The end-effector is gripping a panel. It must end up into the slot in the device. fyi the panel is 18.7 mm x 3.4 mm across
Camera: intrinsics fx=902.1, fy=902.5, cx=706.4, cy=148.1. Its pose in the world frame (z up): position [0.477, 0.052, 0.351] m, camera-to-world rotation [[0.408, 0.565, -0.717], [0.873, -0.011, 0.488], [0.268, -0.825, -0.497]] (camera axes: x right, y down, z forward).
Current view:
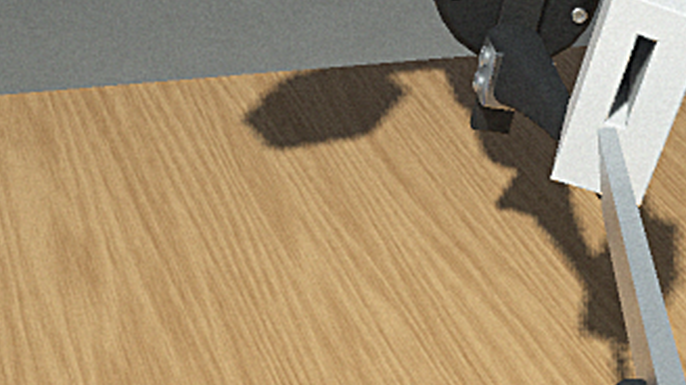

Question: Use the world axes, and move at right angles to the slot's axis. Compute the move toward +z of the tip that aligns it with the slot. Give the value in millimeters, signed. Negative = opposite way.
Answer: 15
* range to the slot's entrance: 17.4 cm
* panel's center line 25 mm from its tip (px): (626, 246)
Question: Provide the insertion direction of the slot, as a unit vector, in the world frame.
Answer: [-0.91, 0.41, -0.06]
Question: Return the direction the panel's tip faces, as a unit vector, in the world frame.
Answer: [-0.97, 0.23, -0.08]
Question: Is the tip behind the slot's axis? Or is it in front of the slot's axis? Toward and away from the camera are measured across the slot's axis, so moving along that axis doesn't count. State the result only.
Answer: behind
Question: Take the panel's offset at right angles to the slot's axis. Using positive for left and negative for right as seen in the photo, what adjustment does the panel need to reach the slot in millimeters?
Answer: -2 mm
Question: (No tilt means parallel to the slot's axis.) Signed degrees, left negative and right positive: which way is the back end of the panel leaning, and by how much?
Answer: +10.5°
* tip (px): (608, 170)
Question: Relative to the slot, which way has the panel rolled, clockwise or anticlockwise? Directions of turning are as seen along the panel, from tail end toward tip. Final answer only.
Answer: anticlockwise
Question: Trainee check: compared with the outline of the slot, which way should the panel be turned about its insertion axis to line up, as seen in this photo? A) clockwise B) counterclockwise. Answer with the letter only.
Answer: A
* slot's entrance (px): (631, 83)
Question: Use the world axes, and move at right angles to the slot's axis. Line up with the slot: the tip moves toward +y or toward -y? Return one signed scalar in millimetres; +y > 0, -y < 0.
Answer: 1
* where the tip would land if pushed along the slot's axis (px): (611, 147)
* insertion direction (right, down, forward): [-0.03, -0.47, 0.88]
